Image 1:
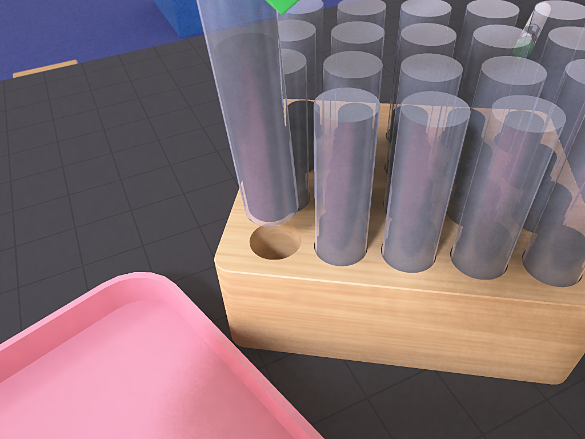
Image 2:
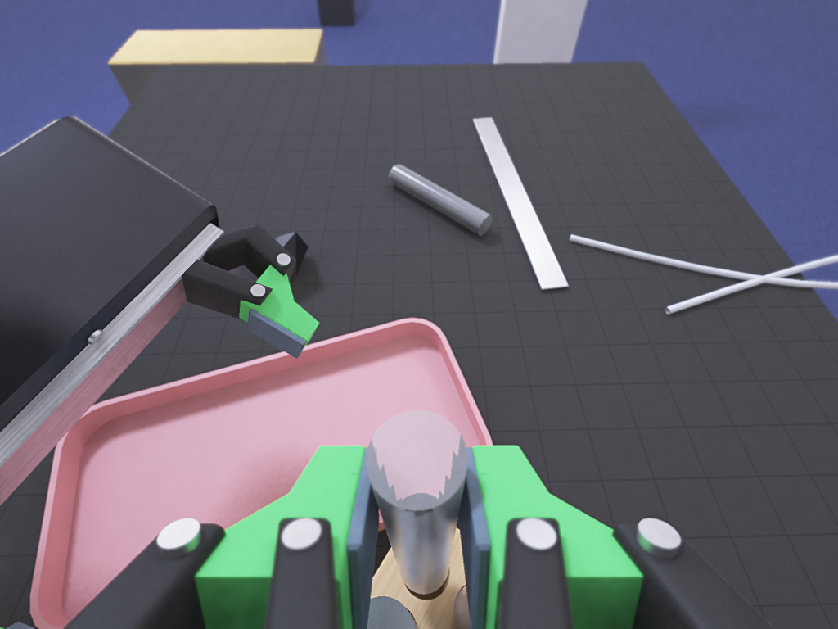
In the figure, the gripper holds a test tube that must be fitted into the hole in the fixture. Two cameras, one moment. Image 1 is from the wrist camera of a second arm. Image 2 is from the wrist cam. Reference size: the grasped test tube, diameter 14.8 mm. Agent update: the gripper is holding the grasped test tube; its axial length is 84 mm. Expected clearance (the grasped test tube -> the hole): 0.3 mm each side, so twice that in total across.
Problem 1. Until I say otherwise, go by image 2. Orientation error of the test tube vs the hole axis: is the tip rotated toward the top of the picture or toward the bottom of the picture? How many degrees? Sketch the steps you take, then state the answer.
Tip at (423, 564)
50 mm back along its center line: (420, 519)
If it were straight, that would be at (426, 536)
The difference has a component of 17.1 px toward the top of the picture
At about 5.39 px/mm, that's 17.1 / 5.39 = 3.2 mm
Its upper end leans asin(3.2 / 50) = 4° that way, so its tip points toward the bottom of the picture
So: 4° down

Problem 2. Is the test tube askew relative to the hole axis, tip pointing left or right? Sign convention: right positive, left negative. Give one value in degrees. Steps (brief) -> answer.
Tip at (423, 564)
50 mm back along its center line: (420, 519)
If it were straight, that would be at (426, 536)
The difference has a component of 5.1 px left
At about 4.87 px/mm, that's 5.1 / 4.87 = 1.0 mm
Its upper end leans asin(1.0 / 50) = 1° that way, so its tip points right
So: +1
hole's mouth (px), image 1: (275, 240)
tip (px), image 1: (272, 209)
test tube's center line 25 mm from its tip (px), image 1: (259, 134)
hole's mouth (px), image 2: (426, 571)
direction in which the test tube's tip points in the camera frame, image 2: [0.02, 0.64, 0.77]
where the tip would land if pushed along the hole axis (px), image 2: (423, 569)
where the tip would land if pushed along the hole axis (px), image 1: (275, 242)
